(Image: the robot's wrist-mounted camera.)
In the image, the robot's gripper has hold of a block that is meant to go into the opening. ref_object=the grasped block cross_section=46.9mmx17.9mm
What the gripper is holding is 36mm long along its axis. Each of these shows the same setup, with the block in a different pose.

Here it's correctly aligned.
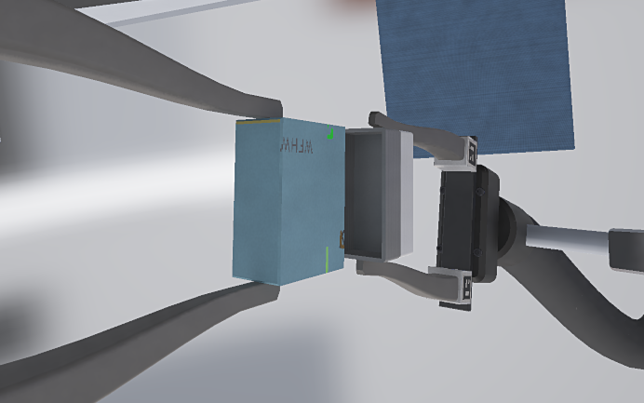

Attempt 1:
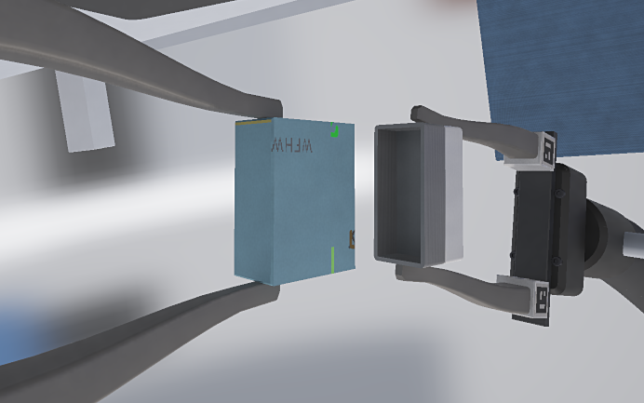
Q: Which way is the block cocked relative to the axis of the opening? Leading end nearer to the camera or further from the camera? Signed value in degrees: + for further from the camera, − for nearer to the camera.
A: 0

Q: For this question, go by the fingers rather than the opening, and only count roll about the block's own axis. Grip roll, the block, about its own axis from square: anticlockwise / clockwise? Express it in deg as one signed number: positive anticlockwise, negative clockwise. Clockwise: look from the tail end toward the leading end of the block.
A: 0

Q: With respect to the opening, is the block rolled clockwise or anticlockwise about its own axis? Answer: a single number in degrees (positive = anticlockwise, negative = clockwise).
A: 0

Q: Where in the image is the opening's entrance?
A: (398,193)

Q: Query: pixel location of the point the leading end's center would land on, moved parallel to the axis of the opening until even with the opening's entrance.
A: (382,193)

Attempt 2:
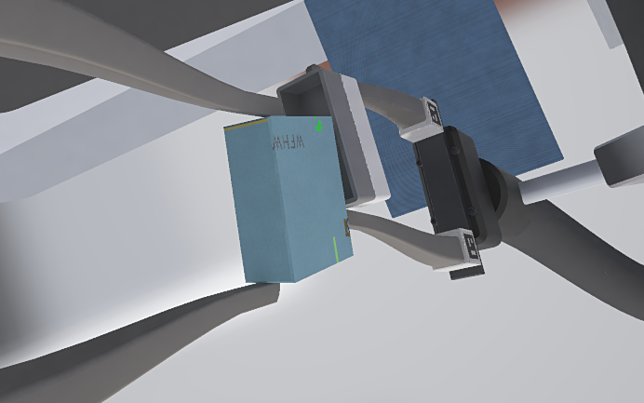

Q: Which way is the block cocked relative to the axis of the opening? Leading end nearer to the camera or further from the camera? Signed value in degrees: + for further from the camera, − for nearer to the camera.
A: +2

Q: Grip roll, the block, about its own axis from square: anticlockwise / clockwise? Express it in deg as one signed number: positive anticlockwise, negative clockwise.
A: +8

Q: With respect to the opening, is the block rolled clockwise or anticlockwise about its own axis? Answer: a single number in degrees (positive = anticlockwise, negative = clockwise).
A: -11

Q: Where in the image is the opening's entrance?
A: (314,141)

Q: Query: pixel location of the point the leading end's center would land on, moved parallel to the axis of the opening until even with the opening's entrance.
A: (328,187)

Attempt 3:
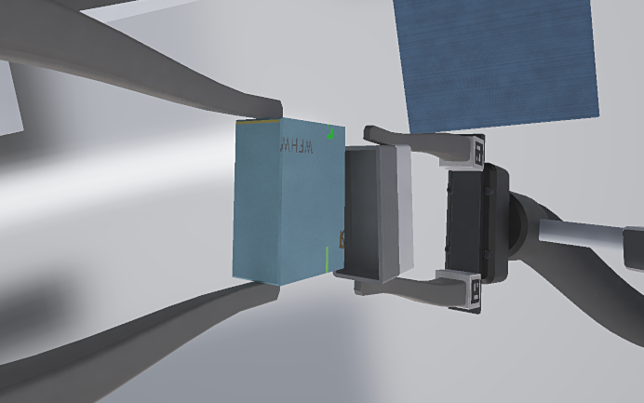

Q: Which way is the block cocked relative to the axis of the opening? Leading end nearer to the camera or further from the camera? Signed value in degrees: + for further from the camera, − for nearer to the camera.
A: +3

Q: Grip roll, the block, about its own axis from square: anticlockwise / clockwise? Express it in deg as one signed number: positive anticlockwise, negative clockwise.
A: 0

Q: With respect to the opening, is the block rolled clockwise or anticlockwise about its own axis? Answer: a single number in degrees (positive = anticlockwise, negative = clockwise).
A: 0

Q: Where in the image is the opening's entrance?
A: (355,213)

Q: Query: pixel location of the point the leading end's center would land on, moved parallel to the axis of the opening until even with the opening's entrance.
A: (354,190)

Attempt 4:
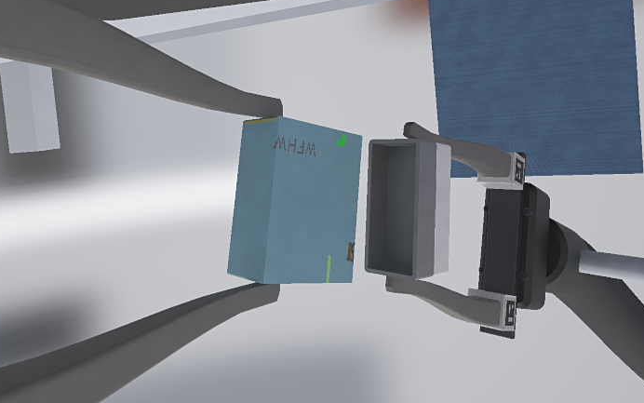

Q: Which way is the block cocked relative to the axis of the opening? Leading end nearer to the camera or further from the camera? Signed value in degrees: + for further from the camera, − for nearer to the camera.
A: -9

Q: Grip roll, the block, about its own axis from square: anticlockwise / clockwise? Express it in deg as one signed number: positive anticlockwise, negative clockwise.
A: +1

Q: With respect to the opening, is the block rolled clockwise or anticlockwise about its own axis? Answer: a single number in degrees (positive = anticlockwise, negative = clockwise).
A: +1

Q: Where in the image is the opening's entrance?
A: (391,206)

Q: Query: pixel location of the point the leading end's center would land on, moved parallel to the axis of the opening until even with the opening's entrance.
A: (383,206)

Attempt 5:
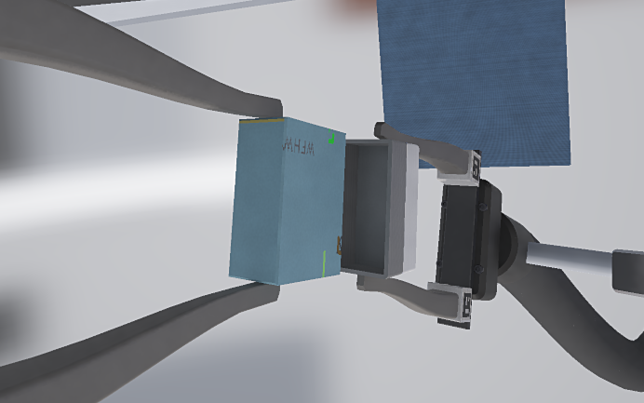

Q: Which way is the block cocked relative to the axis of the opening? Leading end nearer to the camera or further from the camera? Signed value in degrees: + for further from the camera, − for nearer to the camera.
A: +1

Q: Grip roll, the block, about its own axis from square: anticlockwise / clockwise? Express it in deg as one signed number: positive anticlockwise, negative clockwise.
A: 0

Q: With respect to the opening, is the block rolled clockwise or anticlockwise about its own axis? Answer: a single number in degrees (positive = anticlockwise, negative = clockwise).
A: +1

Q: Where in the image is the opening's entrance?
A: (363,206)

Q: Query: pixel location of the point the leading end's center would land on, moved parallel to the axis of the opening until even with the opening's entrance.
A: (352,200)

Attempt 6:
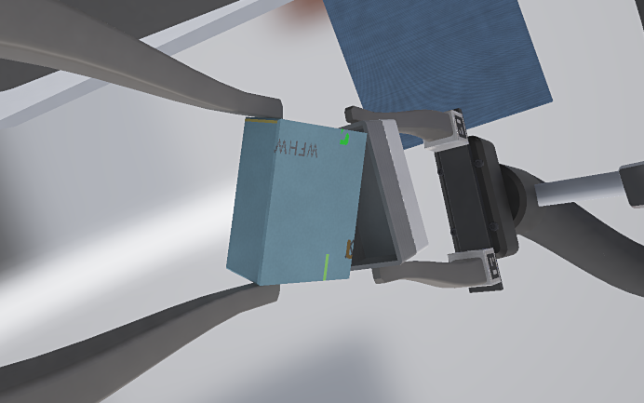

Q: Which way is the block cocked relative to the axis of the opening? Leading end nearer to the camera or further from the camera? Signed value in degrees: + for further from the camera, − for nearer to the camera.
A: -14

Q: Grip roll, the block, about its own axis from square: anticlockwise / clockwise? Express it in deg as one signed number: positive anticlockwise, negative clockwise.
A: -6

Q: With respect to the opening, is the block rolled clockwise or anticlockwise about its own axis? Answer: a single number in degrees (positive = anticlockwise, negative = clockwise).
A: -19

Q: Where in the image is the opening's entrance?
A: (356,196)

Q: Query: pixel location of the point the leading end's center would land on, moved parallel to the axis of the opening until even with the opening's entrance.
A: (356,196)
